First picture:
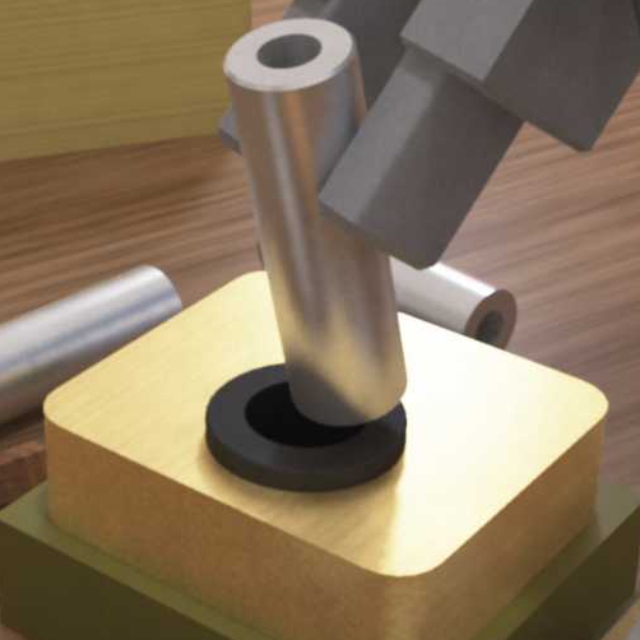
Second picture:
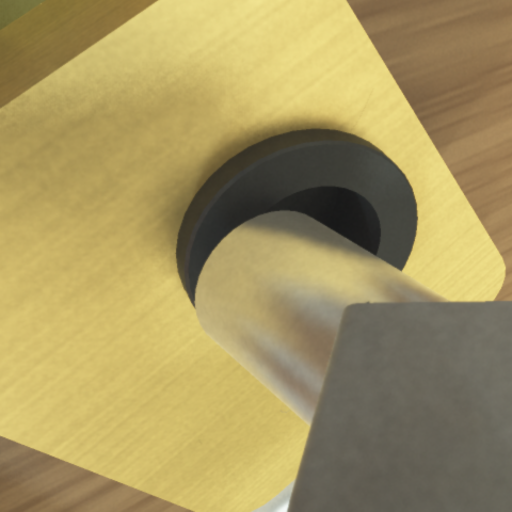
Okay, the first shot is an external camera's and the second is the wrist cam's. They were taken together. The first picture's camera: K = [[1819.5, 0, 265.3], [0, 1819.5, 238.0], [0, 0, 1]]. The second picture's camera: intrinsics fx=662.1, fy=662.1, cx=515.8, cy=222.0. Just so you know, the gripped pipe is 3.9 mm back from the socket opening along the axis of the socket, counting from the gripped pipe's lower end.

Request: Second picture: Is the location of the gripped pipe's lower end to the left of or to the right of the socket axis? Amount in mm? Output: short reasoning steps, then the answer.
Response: Tip at (269,280), socket at (314,251)
Gap along the axis ≈ 3.9 mm
Pushed straight in, it lands at (259,265)
Its miss has a component of 52.9 px to the left
Scale that way ≈ 7.39 px/mm
Offset = 52.9 / 7.39 = 7.2 mm
=> left, 7.2 mm
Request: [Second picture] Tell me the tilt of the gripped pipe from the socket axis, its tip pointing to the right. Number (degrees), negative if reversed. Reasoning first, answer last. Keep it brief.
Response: Tip at (269,280)
10 mm back along its center line: (313,312)
If it were straight, that would be at (297,324)
The difference has a component of 19.2 px to the right
At about 8.4 px/mm, that's 19.2 / 8.4 = 2.3 mm
Its rear end leans asin(2.3 / 10) = 13° that way, so its tip points to the left
=> -13
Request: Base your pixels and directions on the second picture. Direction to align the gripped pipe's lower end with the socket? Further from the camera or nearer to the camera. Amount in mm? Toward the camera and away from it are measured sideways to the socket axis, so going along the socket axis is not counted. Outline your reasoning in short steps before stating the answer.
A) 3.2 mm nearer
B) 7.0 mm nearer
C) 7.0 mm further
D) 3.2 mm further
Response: The second picture: tip at (269,280), socket at (314,251)
The first picture: tip at (349,385), socket at (306,412)
Let g be the gap along the axis, d the offset away from the second picture's camera, and s the offset to the right in the second picture
s ≈ -7.2 mm
In the second picture it looks -0.3 mm out along the axis: 0.64 g + 0.76 d + 0.04 s = -0.3
In the first picture it looks 7.3 mm across the axis (right is positive): -0.72 d - 0.69 s = 7.3
Solving: g = 3.8 mm, d = -3.2 mm
=> D
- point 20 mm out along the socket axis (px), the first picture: (309,311)
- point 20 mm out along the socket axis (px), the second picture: (377,333)
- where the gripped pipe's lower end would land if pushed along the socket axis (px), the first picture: (348,404)
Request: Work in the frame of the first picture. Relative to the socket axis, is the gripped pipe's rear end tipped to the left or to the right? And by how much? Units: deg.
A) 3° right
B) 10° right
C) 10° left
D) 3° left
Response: C
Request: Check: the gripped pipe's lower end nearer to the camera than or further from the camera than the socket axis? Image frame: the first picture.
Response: further
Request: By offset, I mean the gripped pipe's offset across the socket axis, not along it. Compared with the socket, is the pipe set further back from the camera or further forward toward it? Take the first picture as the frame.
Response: Further back
